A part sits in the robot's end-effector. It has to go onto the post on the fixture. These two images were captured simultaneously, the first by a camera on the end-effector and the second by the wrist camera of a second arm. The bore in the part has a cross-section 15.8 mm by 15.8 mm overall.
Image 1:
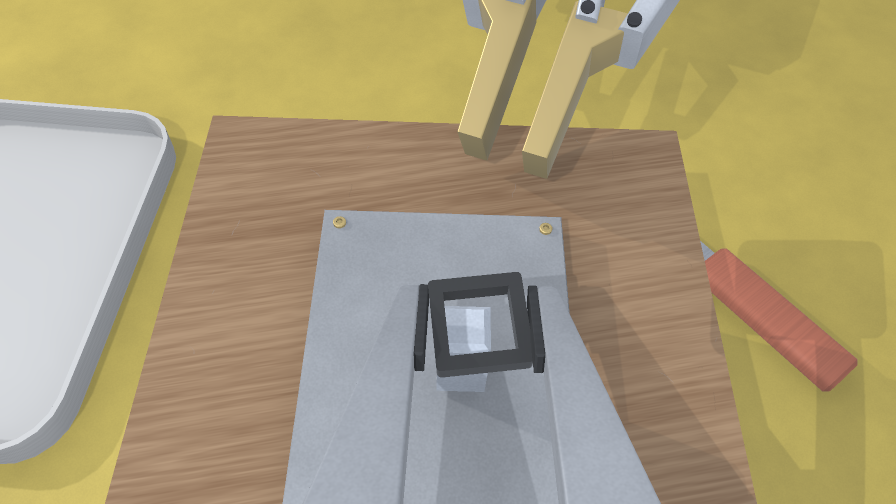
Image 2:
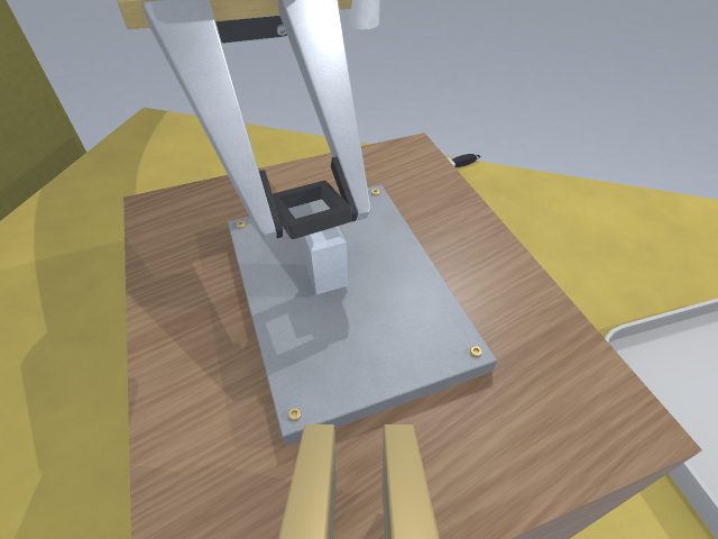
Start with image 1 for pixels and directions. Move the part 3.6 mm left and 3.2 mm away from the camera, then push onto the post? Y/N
No. Swing the part's back end 8 deg away from the camera, pivoting on its leading end. Roll it 7 deg clockwise, as seen from its back end. Then make that move, and guide it straight on.
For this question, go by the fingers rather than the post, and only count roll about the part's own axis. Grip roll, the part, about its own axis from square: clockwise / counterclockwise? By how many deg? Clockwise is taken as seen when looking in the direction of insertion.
counterclockwise, 7 deg
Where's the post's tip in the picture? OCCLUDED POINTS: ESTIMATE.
(464, 325)
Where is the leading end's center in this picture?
(479, 327)
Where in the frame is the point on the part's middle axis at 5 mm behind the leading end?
(479, 320)
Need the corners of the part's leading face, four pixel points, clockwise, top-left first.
(428, 289), (519, 280), (533, 368), (437, 378)
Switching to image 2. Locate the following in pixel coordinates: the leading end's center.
(310, 215)
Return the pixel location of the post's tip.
(323, 231)
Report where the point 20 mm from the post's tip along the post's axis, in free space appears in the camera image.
(318, 186)
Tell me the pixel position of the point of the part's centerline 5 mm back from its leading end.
(308, 202)
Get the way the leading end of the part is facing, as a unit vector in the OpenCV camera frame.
[0.02, 0.77, 0.64]
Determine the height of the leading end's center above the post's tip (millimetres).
5.9 mm
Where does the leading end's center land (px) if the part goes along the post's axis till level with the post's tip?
(311, 227)
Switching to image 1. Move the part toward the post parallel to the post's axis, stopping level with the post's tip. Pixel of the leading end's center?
(477, 339)
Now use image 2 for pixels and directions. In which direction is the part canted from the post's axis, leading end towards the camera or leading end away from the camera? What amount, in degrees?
towards, 8 deg
